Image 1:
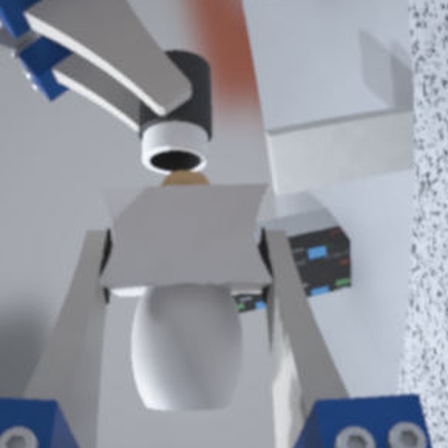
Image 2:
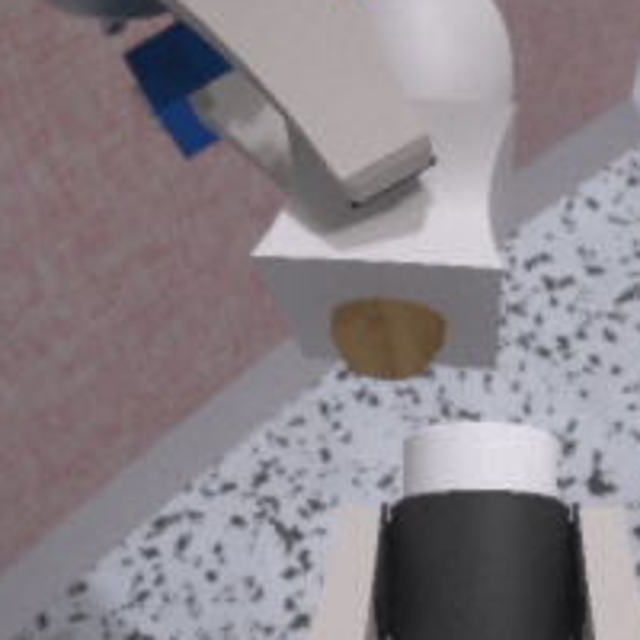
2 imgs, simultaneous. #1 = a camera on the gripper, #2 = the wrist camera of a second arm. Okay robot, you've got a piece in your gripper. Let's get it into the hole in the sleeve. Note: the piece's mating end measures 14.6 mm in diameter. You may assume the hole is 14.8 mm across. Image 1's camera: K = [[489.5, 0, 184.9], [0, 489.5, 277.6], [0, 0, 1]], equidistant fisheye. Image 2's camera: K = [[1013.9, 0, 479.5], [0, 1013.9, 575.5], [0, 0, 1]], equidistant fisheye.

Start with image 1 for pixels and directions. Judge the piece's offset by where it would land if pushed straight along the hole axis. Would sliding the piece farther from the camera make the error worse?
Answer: No
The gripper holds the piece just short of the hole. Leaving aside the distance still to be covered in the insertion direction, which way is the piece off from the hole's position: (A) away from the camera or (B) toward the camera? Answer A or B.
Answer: B
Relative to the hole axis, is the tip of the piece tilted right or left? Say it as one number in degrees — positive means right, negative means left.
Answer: -0.6
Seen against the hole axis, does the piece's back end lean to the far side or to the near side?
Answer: far side
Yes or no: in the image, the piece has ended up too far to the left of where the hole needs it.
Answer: No
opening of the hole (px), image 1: (175, 161)
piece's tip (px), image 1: (185, 176)
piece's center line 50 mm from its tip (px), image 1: (188, 380)
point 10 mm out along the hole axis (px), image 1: (175, 194)
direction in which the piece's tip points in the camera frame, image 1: [-0.01, -0.99, 0.12]
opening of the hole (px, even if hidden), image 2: (480, 440)
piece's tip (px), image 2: (383, 369)
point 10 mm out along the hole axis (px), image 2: (480, 360)
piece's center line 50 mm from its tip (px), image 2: (422, 42)
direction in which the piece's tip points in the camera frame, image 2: [-0.08, 0.99, -0.10]
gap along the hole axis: 10.0 mm
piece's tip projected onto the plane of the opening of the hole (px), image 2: (382, 447)
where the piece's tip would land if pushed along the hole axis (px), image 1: (185, 141)
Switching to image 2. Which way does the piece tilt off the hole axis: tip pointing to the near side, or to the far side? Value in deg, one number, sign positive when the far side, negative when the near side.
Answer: -0.1
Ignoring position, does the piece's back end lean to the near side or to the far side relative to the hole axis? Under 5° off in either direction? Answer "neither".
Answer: neither
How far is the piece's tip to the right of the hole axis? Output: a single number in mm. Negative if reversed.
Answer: -11.9
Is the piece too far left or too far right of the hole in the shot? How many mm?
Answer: Left, 11.9 mm
